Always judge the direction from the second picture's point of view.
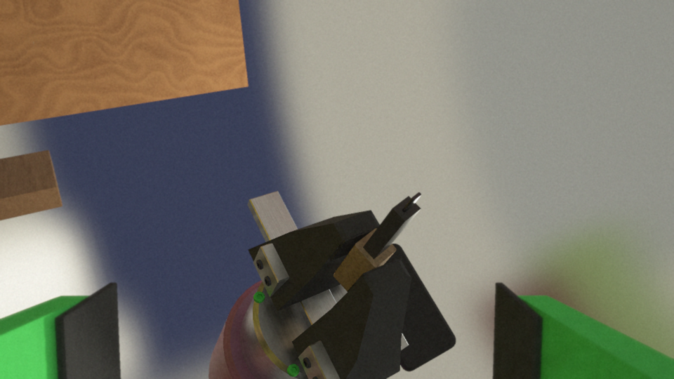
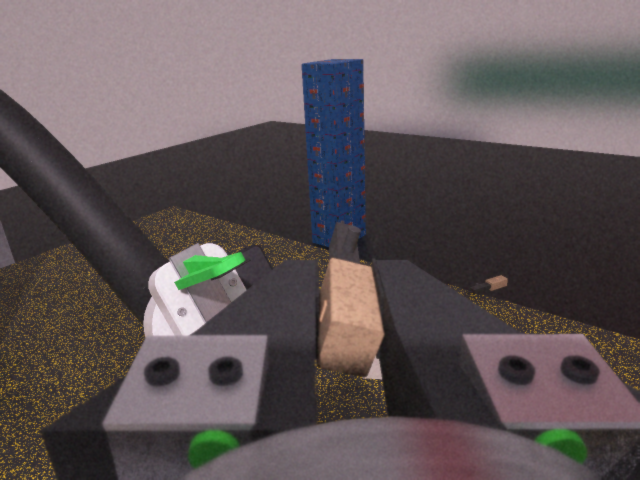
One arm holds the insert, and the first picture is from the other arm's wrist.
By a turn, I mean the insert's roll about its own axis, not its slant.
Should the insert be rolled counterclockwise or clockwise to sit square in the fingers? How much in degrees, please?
Counterclockwise, 15°
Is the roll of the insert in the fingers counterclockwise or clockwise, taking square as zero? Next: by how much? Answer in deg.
Clockwise, 15°
